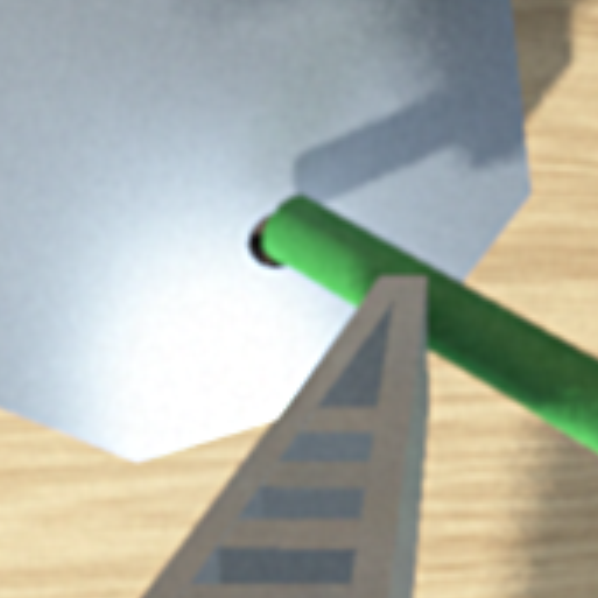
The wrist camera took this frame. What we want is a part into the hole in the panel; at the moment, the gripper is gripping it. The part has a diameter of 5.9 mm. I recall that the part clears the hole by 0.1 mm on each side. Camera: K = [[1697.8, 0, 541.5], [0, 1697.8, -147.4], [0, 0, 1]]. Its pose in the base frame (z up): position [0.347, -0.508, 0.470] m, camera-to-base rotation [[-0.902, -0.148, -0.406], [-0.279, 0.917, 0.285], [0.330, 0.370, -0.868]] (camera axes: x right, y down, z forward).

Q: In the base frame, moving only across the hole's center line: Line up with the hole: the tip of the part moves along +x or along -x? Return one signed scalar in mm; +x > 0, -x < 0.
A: -1.1

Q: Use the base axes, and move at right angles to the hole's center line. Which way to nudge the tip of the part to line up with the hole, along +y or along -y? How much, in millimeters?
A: +y, 4.1 mm

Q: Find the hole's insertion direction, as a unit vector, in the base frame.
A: [0.00, 0.00, -1.00]

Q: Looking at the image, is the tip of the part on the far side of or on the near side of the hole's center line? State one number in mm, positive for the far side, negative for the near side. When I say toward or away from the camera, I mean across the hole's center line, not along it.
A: -4.1

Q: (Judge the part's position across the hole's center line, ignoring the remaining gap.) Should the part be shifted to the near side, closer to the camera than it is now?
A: No

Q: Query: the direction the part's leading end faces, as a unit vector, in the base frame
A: [0.47, 0.15, -0.87]
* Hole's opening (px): [281, 239]
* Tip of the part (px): [290, 226]
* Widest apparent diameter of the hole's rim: 71 px
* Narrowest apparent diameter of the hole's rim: 56 px
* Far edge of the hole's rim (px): [290, 265]
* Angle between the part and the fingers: 49 deg
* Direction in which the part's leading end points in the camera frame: [-0.76, -0.25, 0.61]
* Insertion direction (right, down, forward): [-0.33, -0.37, 0.87]
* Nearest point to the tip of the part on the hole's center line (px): [291, 267]
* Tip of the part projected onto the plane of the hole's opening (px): [280, 199]
